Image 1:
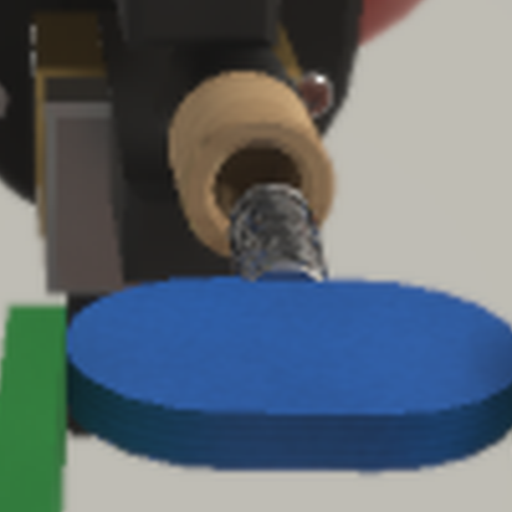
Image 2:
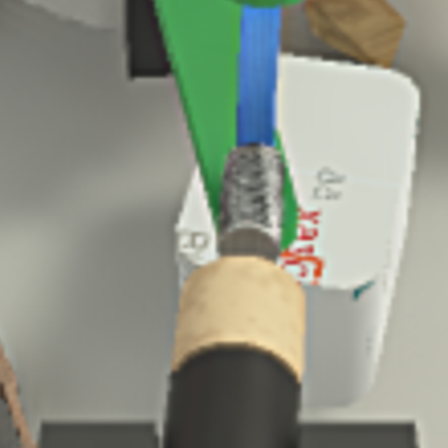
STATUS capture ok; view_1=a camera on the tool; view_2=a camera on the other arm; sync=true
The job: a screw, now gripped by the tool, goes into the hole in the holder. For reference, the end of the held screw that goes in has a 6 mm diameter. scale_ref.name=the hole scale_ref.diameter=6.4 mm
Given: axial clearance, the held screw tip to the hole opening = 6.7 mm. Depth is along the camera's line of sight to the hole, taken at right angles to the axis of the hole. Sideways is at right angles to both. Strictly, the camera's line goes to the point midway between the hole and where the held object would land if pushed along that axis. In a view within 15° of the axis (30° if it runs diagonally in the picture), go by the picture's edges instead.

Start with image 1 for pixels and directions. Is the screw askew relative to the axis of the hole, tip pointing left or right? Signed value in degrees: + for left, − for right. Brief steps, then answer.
Tip at [271, 224]
30 mm back along its center line: [302, 427]
If it were straight, that would be at [348, 419]
The difference has a component of 45.6 px left
At about 18.72 px/mm, that's 45.6 / 18.72 = 2.4 mm
Its back end leans asin(2.4 / 30) = 5° that way, so its tip points right
Final answer: -5
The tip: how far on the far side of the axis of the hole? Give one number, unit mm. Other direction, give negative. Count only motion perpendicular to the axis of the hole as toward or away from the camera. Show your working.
Image 1: tip at [271, 224], hole at [259, 191]
Image 2: tip at [248, 251], hole at [243, 300]
Let g be the gap along the axis, d the offset away from image 1's camera, and s the offset to the right in image 1
s ≈ 0.0 mm
In image 1 it looks 2.4 mm out along the axis: 0.36 g + 0.93 d = 2.4
In image 2 it looks 4.5 mm out along the axis: 0.67 g + 0.24 d + 0.7 s = 4.5
Solving: g = 6.7 mm, d = 0.0 mm
Final answer: 0.0
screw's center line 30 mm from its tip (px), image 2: [260, 82]
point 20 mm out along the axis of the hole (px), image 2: [256, 160]
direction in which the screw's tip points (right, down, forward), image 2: [-0.06, 0.68, -0.73]
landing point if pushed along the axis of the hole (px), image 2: [243, 300]
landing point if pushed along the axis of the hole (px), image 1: [259, 190]
